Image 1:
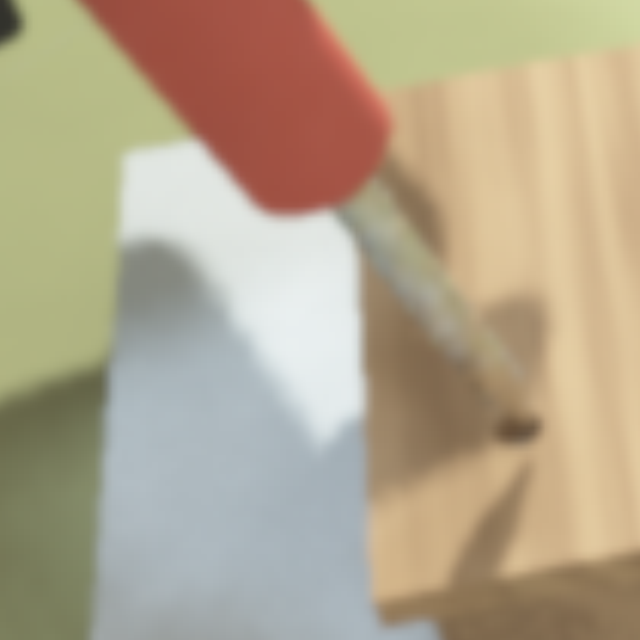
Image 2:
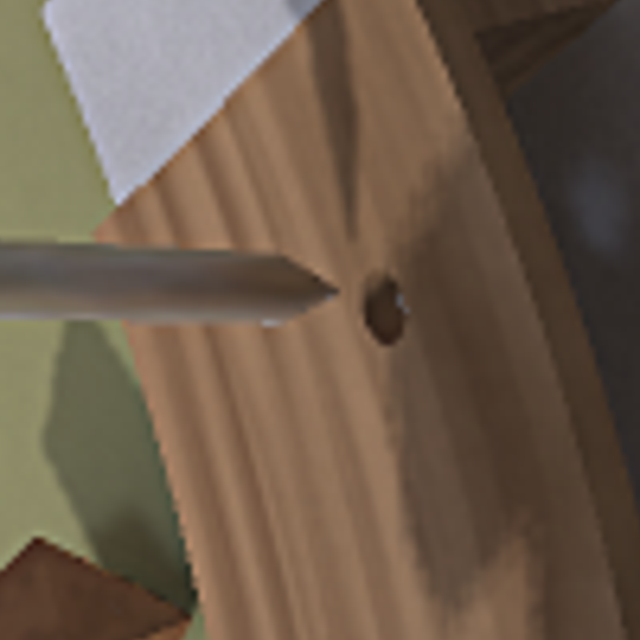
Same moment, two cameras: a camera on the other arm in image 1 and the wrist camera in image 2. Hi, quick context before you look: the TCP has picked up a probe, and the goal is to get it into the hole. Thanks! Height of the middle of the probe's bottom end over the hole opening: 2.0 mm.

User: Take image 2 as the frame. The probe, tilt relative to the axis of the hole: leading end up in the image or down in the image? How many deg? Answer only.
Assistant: 10° down

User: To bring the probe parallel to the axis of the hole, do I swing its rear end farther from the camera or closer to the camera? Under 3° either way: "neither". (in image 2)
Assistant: Farther

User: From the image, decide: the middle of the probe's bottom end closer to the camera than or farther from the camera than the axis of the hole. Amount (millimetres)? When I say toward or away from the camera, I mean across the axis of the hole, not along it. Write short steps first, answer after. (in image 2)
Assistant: Image 2: leading end at (335, 291), hole at (382, 307)
Image 1: leading end at (531, 422), hole at (517, 428)
Let g be the gap along the axis, d the offset away from image 2's camera, and s the offset downward in image 2
s ≈ -1.5 mm
In image 2 it looks 2.6 mm out along the axis: 0.77 g + 0.63 d + 0.01 s = 2.6
In image 1 it looks 1.2 mm across the axis (right is positive): 0.96 d + 0.27 s = 1.2
Solving: g = 2.0 mm, d = 1.7 mm
=> 1.7 mm farther
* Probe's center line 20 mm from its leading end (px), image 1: (410, 270)
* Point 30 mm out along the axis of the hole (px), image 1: (433, 122)
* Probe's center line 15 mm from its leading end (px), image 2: (163, 284)
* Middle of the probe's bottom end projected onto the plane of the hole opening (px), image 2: (360, 284)
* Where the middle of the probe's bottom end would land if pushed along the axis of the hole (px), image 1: (536, 440)

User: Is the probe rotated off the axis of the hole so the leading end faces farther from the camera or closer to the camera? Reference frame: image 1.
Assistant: Farther

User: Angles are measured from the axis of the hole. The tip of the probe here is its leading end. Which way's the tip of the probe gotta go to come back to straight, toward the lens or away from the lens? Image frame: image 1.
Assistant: Toward
